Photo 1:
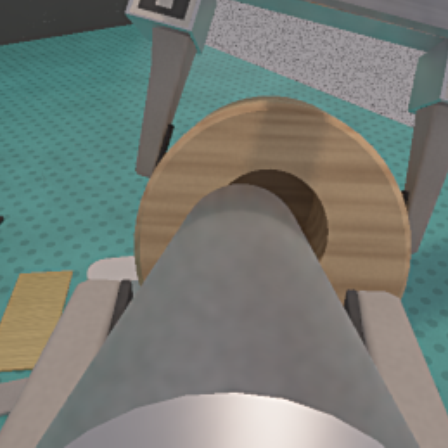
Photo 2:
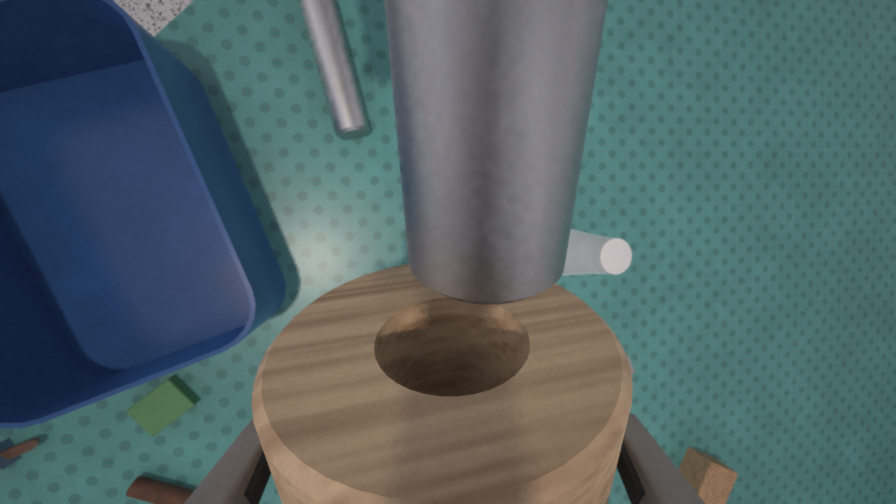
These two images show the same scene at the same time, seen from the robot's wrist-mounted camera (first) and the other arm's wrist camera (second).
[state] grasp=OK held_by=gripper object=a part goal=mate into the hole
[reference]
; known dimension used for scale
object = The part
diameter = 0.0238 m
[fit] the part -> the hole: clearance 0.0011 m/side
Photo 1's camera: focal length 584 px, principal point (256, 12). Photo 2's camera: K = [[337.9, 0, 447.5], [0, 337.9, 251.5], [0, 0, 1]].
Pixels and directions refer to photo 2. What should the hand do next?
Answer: Tilt the part's tail end 6 deg farther from the camera, pivoting on its tip. Move the part 5.5 mm left and 1.4 mm closer to the camera. Then push it straight in.

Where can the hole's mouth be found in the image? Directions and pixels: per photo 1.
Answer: (268, 230)

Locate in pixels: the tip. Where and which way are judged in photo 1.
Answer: (240, 246)

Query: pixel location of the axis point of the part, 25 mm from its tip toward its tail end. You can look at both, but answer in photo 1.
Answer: (239, 278)

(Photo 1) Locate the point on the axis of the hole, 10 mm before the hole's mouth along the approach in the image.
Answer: (269, 244)

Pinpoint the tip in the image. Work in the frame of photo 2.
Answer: (484, 266)

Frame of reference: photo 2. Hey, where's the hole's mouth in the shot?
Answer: (451, 336)

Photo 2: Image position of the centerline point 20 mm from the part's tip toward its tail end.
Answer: (488, 135)

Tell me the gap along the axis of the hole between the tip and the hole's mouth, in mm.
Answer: 12.5

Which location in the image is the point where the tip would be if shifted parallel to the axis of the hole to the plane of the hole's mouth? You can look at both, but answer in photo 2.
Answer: (483, 331)

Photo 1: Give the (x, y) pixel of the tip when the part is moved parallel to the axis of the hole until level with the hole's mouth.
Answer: (242, 228)
